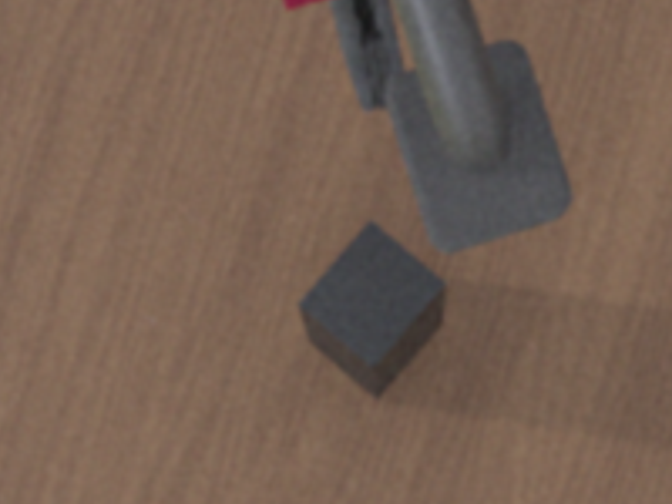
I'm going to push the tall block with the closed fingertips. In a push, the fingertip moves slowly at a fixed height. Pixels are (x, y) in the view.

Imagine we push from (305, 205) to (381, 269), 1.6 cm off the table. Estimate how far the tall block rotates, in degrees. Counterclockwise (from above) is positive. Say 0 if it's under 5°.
-31
